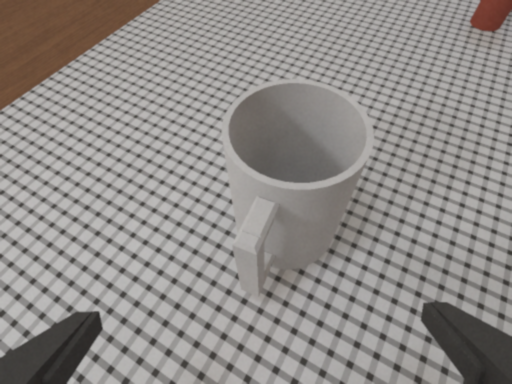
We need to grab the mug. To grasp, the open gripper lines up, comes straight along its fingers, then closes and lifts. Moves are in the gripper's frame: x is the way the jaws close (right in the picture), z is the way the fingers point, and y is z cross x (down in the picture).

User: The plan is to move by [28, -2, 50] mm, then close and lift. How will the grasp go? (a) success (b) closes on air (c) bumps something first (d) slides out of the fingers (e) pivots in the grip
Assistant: a

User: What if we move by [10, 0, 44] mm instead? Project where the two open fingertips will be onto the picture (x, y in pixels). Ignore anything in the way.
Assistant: [170, 251] and [392, 245]

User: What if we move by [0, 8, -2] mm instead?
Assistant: [104, 345] and [422, 337]

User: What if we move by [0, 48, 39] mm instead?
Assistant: [158, 349] and [365, 343]

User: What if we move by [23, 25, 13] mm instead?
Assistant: [192, 350] and [455, 343]
